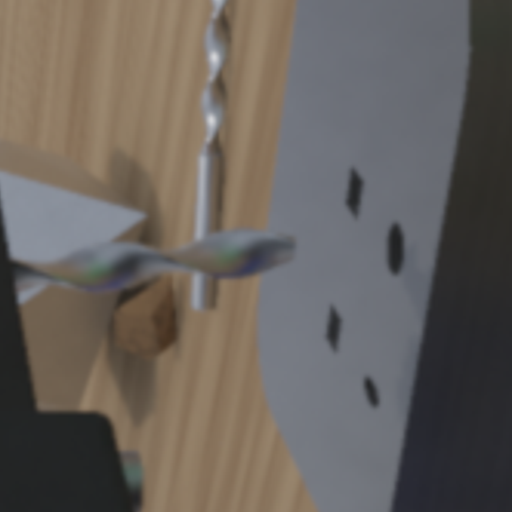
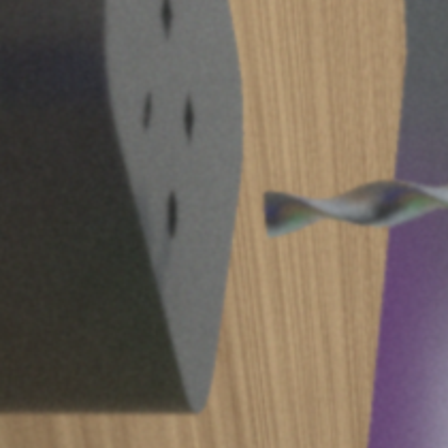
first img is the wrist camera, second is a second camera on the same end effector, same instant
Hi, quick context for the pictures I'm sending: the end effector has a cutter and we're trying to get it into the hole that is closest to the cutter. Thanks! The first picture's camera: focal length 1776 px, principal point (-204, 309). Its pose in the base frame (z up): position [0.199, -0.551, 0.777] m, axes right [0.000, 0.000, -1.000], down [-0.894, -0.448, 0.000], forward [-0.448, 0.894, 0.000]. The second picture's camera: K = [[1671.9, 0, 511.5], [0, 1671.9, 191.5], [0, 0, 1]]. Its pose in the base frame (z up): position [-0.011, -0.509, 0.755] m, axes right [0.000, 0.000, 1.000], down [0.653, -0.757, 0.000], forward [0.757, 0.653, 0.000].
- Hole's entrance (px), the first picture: (395, 249)
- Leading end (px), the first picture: (291, 248)
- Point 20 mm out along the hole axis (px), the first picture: (190, 249)
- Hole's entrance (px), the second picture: (172, 214)
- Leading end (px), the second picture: (266, 214)
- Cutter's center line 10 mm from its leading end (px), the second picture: (358, 205)
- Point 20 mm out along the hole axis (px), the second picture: (358, 214)
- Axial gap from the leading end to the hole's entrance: 10.1 mm
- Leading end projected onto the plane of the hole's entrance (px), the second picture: (172, 214)
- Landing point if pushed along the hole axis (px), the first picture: (395, 248)
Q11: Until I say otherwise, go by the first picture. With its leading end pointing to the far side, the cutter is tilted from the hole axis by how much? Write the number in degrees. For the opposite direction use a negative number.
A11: -4
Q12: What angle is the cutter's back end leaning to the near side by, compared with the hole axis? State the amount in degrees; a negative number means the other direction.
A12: -4
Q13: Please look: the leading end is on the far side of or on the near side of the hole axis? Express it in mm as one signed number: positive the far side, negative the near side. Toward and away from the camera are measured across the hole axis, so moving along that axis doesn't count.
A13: 0.0
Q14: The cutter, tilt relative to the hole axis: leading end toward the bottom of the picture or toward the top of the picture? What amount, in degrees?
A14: 6° up
